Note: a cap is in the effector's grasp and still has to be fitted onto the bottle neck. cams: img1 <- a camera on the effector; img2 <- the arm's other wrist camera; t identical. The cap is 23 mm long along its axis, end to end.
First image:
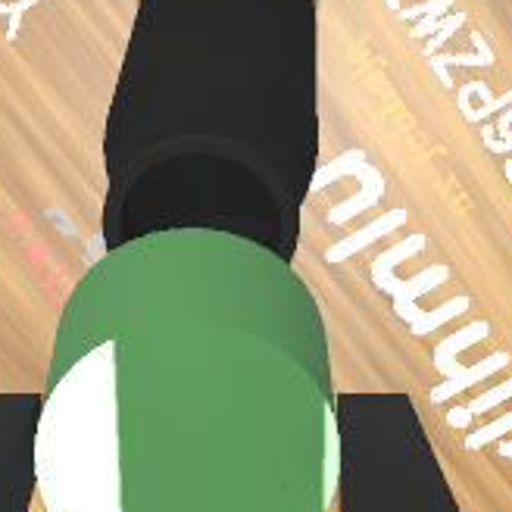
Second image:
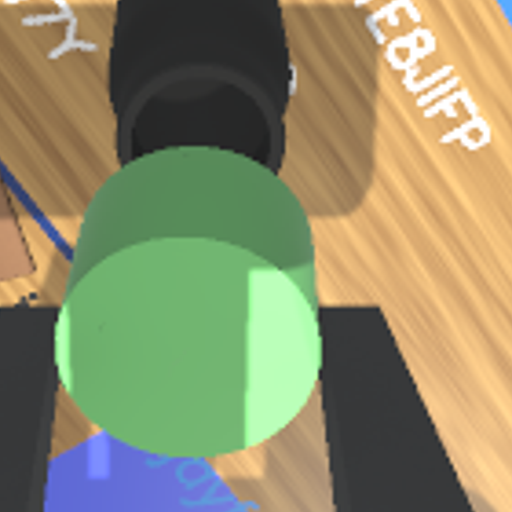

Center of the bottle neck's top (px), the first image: [200, 227]
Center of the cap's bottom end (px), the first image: [191, 351]
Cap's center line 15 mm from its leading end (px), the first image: [189, 419]
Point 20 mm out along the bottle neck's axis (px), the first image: [190, 301]
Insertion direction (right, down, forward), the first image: [0.00, -0.39, 0.92]
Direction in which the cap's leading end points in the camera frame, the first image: [-0.04, -0.36, 0.93]
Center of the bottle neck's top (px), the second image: [200, 143]
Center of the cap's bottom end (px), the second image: [195, 252]
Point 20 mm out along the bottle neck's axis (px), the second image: [201, 203]
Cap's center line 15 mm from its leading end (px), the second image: [190, 315]
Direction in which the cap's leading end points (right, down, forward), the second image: [0.04, -0.51, 0.86]
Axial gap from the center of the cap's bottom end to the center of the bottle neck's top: 33.0 mm
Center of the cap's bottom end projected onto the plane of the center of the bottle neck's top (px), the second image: [194, 147]
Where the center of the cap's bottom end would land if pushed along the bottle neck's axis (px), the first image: [207, 223]
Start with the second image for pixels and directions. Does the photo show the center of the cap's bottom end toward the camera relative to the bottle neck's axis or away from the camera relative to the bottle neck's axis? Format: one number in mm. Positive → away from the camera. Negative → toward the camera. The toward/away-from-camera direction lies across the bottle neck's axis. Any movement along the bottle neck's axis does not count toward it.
0.5
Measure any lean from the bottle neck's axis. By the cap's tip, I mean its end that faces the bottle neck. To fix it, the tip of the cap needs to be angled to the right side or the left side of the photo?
It needs to be angled to the left side.
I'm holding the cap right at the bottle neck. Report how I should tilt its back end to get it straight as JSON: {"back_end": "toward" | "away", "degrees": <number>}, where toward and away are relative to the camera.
{"back_end": "toward", "degrees": 2}
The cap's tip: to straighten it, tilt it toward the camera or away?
Away, by 2°.
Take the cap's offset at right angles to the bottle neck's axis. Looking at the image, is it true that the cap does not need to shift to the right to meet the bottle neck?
No
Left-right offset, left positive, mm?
0.9 mm
